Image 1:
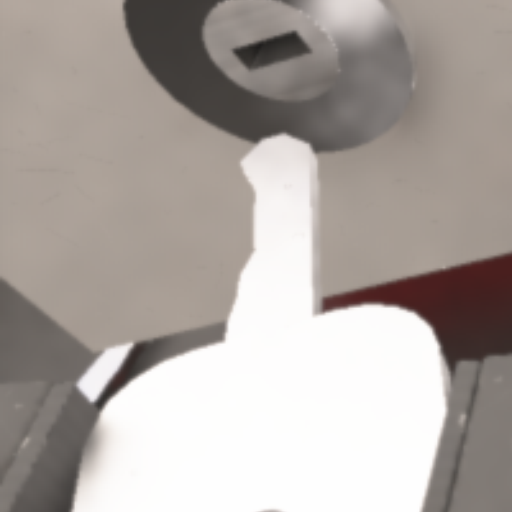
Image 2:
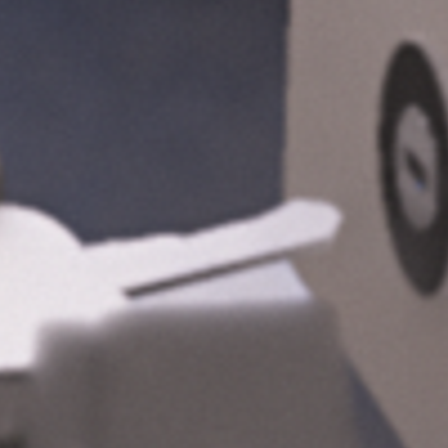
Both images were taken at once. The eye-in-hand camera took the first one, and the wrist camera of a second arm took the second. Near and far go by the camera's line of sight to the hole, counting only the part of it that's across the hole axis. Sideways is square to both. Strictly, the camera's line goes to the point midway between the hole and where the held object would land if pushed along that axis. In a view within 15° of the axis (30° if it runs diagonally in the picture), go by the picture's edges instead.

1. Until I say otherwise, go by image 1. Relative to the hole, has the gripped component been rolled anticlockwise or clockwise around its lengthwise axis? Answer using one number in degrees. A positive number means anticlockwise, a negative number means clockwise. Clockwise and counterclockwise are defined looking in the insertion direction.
-13
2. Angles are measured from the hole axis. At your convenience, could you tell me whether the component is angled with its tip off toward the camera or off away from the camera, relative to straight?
Away
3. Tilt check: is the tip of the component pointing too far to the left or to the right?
left
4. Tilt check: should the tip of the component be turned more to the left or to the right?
right
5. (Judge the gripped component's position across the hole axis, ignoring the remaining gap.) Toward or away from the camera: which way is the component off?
Away from the camera
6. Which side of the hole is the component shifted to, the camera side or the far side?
The far side, 2.8 mm.
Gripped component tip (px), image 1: [277, 145]
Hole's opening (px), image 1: [272, 50]
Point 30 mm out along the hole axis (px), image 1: [164, 270]
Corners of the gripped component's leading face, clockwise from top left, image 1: [262, 139], [284, 134], [292, 151], [271, 156]
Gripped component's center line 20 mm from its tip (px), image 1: [275, 271]
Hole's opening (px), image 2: [416, 168]
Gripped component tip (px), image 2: [332, 219]
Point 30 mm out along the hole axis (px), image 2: [139, 191]
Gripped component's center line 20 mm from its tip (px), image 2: [173, 258]
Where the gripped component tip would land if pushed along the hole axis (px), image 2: [414, 212]
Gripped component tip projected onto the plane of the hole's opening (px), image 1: [303, 87]
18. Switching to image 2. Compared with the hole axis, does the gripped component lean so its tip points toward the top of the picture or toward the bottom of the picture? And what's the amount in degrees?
7° up
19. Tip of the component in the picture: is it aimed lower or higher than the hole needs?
higher
